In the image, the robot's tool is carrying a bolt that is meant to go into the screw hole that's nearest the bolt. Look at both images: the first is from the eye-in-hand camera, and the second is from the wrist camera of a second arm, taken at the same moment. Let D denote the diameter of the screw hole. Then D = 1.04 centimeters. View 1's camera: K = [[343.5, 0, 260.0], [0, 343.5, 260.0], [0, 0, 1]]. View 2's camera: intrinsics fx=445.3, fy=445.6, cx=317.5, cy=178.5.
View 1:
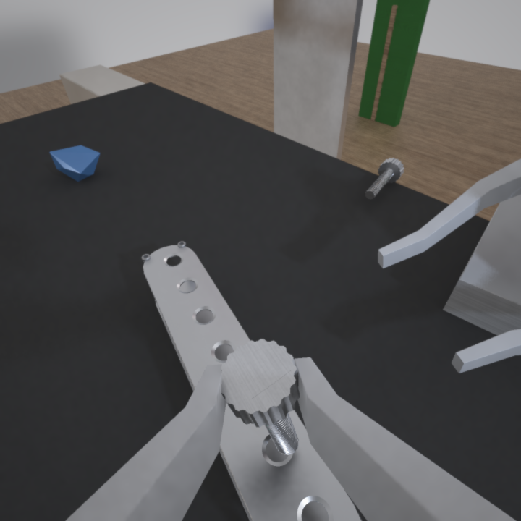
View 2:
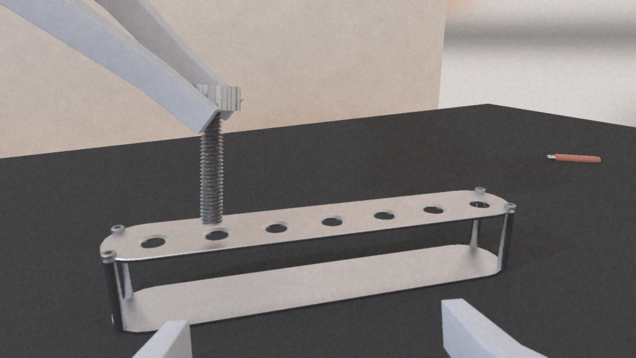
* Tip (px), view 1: [287, 442]
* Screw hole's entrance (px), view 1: [277, 448]
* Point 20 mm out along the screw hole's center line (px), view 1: [277, 431]
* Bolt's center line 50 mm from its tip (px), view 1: [263, 388]
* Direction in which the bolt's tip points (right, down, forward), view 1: [0.21, 0.71, 0.68]
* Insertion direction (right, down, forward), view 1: [0.03, 0.72, 0.69]
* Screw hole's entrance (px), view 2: [216, 233]
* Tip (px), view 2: [211, 223]
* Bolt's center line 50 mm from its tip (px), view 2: [212, 109]
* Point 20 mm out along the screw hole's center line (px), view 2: [213, 192]
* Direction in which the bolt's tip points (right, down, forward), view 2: [-0.04, 0.99, 0.15]
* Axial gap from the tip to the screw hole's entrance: 7.0 mm
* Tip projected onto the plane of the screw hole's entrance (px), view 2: [212, 237]
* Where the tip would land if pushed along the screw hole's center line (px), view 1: [287, 448]
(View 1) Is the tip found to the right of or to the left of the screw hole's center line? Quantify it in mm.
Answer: Right, 4.1 mm
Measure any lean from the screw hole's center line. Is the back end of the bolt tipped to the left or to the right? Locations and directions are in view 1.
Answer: left
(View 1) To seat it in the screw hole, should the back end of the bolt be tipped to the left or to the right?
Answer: right
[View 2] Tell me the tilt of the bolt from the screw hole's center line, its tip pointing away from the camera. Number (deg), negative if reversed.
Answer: -8.8
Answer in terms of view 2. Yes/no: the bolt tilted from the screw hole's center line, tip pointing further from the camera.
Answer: No
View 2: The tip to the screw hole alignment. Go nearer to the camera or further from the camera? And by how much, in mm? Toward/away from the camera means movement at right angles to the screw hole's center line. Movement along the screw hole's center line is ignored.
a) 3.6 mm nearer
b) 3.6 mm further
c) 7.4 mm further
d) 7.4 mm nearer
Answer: b
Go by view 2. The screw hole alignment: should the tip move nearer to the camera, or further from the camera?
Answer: Further
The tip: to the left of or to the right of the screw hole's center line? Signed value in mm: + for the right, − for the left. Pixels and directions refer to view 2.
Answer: -1.9
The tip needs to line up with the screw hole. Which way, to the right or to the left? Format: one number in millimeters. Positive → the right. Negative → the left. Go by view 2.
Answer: +1.9
